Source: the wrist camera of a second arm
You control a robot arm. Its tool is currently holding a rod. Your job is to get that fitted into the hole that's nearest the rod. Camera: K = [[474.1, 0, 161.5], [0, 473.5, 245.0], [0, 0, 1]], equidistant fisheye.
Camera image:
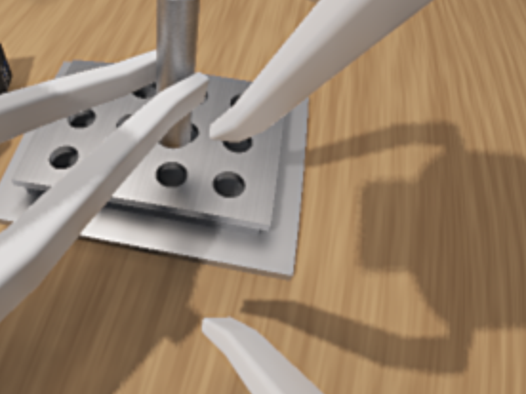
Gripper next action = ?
Swing the rod's back end 3.2 degrees left and 7.3 degrees to the near side, pivoting on its bottom. Shift the rod 1.0 mm left and 1.2 mm to the near side. Then guide it straight in.
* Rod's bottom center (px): (172, 139)
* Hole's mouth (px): (171, 174)
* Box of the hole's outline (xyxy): [155, 161, 187, 187]
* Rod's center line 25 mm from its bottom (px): (175, 84)
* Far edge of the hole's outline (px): (171, 161)
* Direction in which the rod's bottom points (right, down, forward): [-0.01, 0.58, 0.81]
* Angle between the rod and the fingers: 83.1 degrees
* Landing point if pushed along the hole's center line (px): (174, 171)
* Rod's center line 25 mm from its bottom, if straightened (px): (171, 90)
